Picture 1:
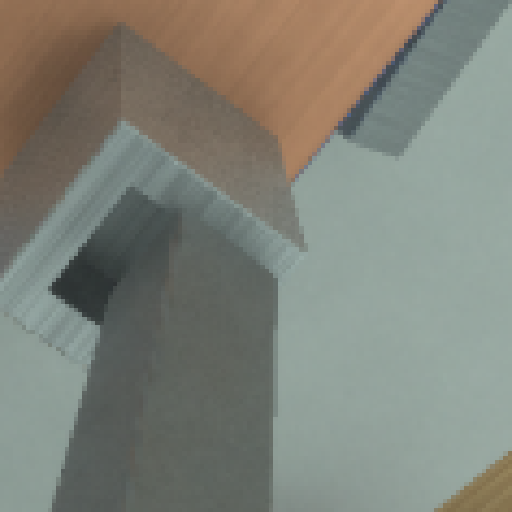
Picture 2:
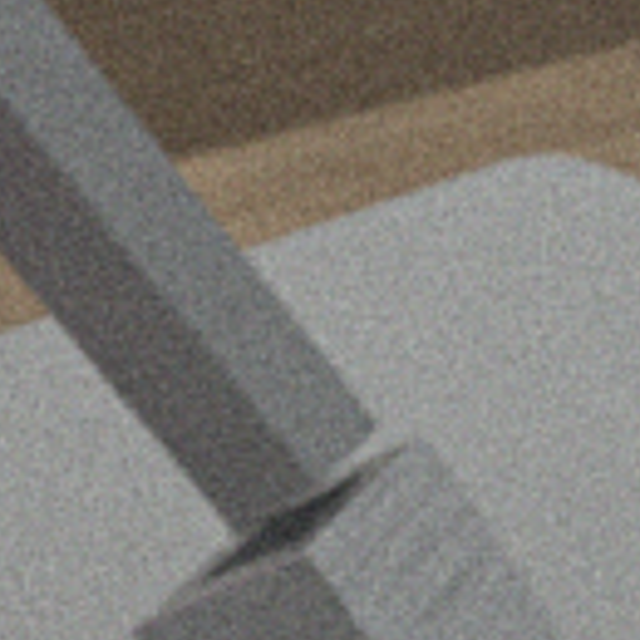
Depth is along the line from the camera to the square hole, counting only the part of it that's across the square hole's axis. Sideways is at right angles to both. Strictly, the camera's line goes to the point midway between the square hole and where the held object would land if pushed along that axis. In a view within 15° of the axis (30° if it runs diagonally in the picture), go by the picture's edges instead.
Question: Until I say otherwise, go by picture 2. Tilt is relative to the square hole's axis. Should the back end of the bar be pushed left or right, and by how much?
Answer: Right, 4°
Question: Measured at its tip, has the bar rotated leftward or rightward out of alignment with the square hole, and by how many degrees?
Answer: Rightward, 4°
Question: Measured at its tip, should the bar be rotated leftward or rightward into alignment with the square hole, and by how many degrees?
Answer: Leftward, 4°
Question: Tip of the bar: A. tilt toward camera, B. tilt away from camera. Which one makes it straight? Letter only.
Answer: B
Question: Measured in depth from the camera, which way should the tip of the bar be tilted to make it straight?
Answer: Away from the camera
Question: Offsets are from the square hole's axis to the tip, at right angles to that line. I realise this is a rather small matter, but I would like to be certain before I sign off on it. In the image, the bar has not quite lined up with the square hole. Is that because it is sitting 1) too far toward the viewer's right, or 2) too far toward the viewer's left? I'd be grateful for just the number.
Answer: 1
